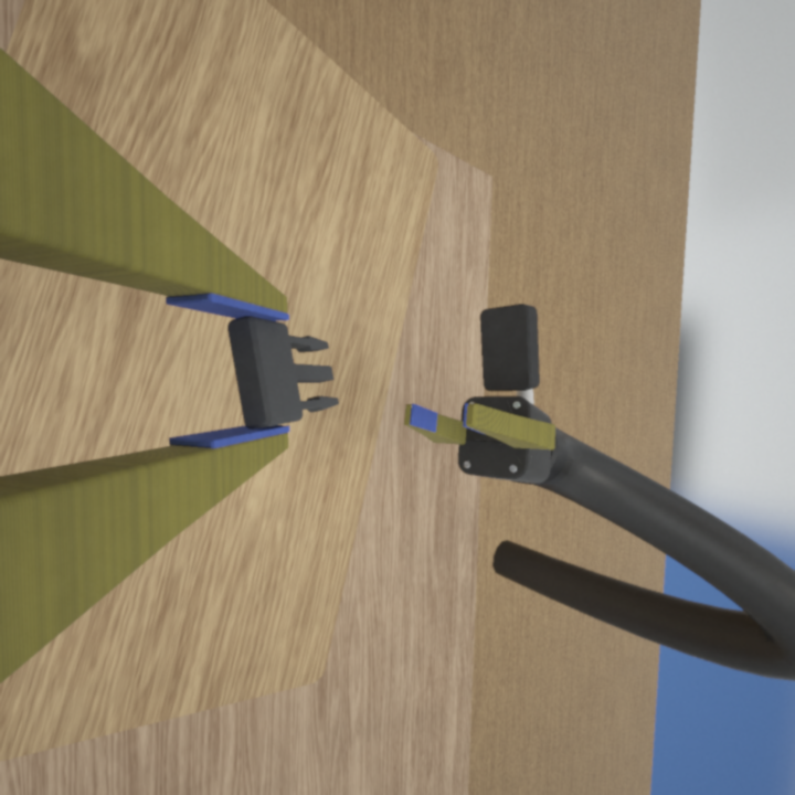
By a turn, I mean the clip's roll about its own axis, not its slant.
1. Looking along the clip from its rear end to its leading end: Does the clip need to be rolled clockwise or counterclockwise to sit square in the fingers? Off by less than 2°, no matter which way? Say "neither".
clockwise
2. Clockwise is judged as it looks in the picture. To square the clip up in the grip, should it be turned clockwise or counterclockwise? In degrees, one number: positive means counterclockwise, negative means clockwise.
-11
